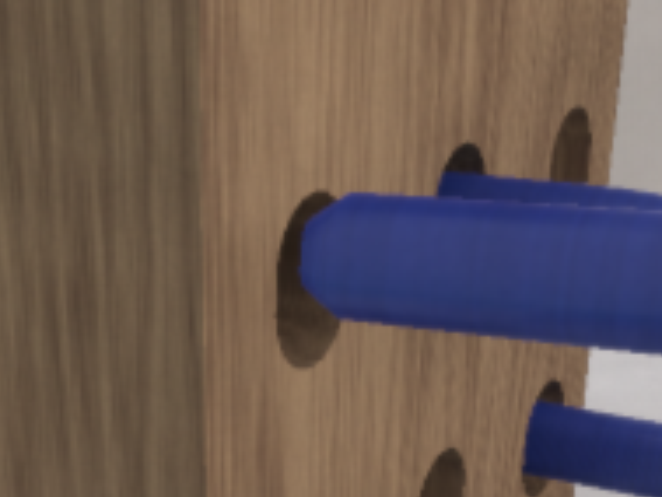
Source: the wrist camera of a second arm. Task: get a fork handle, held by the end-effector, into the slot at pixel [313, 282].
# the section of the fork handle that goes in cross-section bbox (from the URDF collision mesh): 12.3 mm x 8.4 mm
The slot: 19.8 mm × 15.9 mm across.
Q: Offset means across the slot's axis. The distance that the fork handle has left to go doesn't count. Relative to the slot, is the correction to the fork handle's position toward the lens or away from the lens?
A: Away from the lens
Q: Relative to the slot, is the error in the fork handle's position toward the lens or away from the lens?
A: Toward the lens
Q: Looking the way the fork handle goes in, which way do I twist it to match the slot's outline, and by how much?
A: Counterclockwise, 10°
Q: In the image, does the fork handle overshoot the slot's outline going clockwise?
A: Yes.
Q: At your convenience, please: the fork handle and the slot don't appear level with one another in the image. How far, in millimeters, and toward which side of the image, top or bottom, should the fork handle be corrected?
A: Toward the bottom, 3 mm
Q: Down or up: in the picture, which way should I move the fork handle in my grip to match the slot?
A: down
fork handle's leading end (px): (313,253)
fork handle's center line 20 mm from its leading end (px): (500,270)
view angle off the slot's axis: 61°
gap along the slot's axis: 9 mm
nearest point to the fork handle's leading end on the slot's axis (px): (382,292)
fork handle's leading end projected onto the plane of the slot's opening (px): (240,244)
